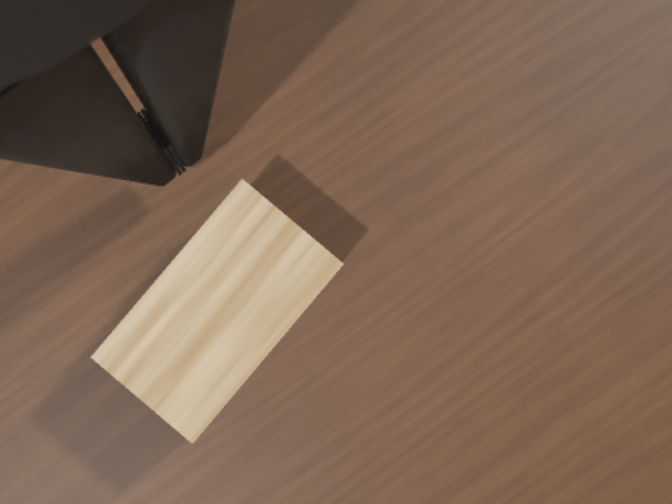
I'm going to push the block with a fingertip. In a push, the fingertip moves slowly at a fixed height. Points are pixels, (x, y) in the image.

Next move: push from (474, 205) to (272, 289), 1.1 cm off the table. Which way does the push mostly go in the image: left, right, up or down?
left

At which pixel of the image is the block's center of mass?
(221, 311)

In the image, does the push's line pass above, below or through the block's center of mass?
Through it

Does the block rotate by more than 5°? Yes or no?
No
